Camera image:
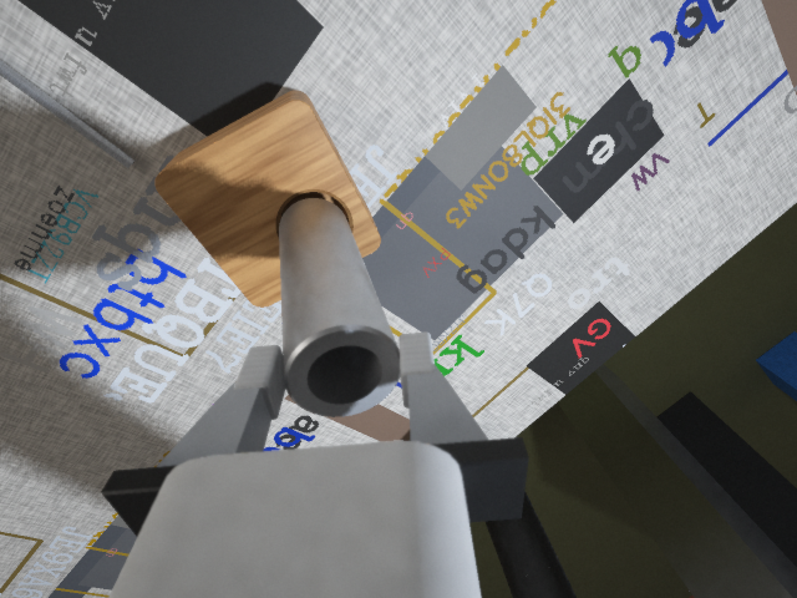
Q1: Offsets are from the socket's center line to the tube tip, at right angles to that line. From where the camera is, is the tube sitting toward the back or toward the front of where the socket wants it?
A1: back
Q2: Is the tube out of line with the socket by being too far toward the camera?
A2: No
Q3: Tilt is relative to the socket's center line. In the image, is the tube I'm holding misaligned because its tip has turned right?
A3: No
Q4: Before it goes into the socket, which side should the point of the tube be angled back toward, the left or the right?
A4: It should be angled back toward the right.
